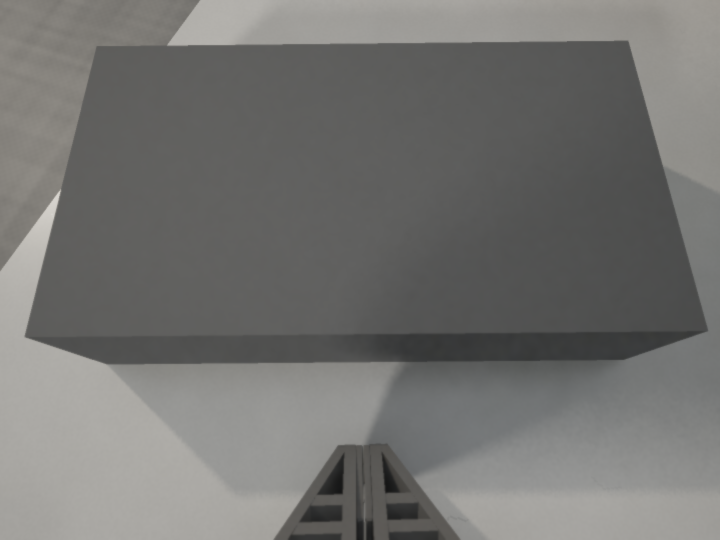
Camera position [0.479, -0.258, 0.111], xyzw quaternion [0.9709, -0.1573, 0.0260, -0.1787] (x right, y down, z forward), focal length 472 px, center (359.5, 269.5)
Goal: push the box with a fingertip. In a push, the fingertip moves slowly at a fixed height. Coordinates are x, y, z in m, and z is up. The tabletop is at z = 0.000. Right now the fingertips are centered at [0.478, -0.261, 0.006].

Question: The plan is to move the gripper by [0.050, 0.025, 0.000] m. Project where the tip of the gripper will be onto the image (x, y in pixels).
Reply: [533, 289]

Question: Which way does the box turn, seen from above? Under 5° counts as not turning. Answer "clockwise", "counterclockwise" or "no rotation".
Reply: counterclockwise
